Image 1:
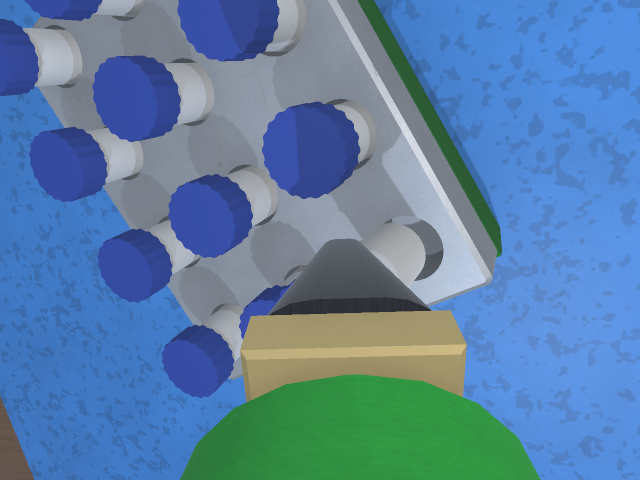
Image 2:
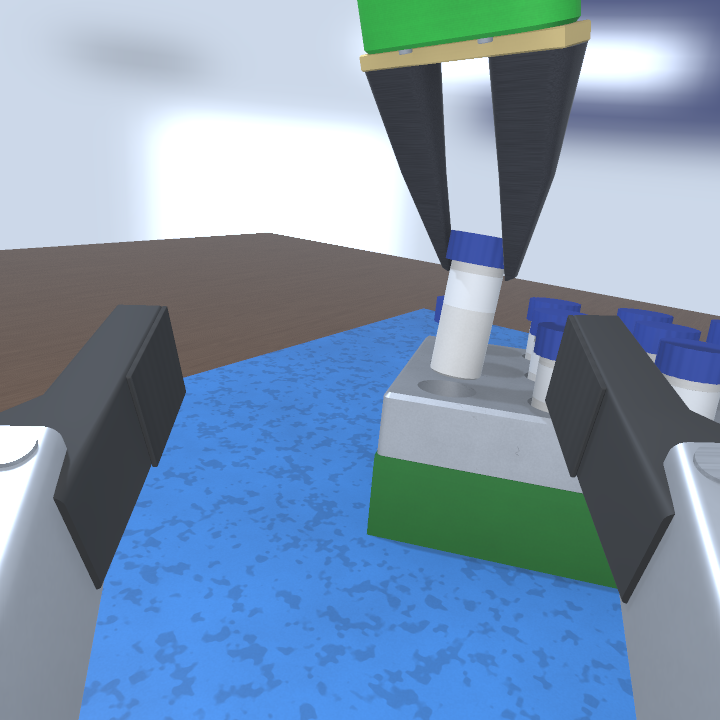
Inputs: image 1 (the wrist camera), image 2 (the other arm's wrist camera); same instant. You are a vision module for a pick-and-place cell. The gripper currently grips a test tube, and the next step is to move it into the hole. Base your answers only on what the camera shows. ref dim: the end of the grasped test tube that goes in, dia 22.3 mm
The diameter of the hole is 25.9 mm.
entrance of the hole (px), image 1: (407, 249)
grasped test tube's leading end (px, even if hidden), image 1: (395, 252)
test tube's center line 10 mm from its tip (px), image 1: (386, 261)
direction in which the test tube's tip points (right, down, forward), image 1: [0.44, -0.30, 0.84]
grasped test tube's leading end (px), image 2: (454, 373)
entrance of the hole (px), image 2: (446, 388)
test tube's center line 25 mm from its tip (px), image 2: (466, 317)
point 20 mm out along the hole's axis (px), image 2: (453, 344)
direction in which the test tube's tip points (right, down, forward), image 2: [-0.17, 0.96, 0.22]
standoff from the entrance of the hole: 7 mm
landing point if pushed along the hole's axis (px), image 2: (452, 388)
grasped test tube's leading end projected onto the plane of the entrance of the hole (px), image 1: (399, 245)
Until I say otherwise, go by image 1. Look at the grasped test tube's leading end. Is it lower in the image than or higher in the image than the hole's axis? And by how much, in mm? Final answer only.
1 mm higher
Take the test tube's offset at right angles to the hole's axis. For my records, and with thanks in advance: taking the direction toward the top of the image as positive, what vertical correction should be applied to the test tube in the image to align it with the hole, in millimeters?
-1 mm
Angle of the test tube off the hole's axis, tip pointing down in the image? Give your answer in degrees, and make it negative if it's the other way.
2
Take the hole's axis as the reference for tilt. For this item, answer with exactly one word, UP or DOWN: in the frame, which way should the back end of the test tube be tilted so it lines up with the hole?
DOWN
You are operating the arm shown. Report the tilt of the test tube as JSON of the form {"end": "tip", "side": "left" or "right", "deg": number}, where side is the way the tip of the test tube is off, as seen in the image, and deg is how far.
{"end": "tip", "side": "right", "deg": 4}
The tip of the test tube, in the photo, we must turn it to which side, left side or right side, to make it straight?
left
